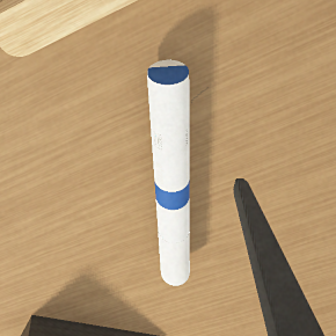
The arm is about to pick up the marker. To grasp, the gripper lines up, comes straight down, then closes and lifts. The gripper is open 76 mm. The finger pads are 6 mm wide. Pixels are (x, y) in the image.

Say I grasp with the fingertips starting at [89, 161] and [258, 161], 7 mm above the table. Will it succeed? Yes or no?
Yes
